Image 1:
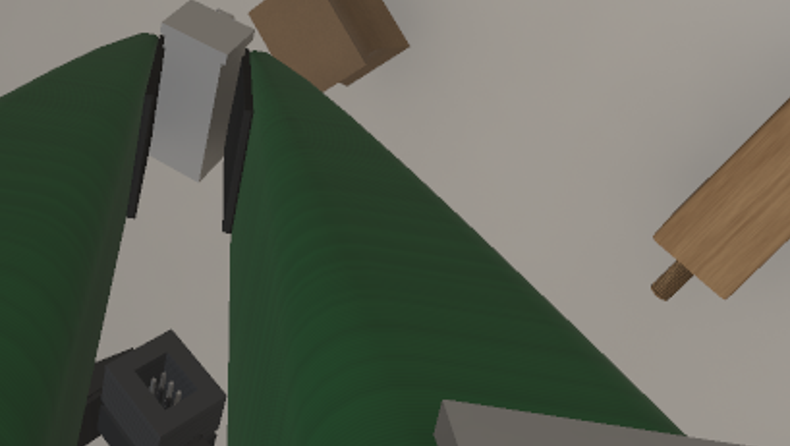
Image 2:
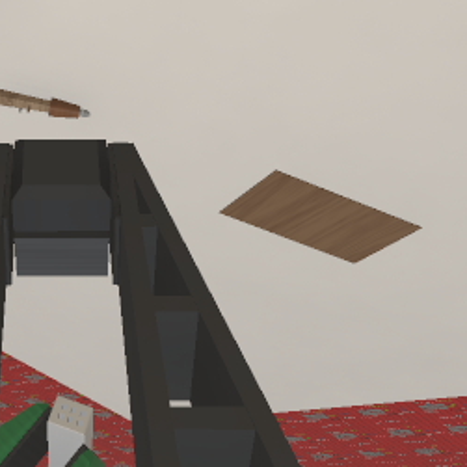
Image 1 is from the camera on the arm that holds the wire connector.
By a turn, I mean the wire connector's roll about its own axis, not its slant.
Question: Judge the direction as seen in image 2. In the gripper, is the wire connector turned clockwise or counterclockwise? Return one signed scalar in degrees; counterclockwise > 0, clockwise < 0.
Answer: 27.6
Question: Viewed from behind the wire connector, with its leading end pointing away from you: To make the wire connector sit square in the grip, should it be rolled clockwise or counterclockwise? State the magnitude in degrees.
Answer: Counterclockwise, 27.6°
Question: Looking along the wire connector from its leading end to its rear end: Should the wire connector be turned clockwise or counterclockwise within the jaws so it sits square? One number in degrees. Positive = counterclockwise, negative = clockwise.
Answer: -27.6
